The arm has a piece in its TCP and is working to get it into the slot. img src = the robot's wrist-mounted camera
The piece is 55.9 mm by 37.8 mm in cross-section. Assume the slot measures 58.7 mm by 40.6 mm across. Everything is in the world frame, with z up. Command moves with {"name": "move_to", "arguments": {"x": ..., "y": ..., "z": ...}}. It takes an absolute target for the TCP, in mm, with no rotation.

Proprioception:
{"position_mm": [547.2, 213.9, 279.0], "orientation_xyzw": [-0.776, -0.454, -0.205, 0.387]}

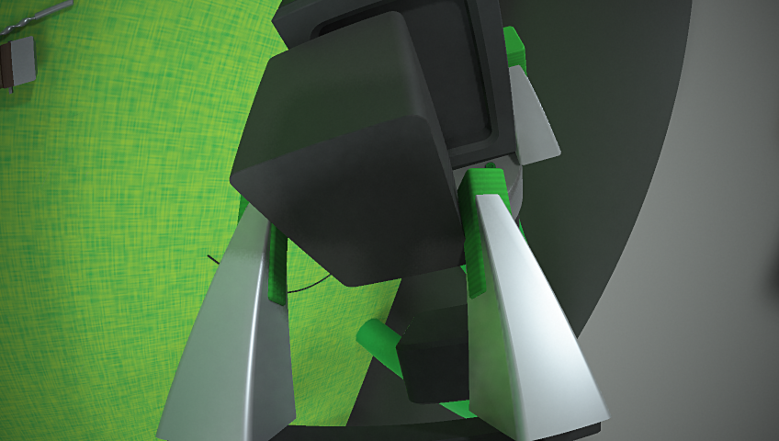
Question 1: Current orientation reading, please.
[-0.776, -0.454, -0.205, 0.387]

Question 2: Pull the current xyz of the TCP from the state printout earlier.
[547.2, 213.9, 279.0]
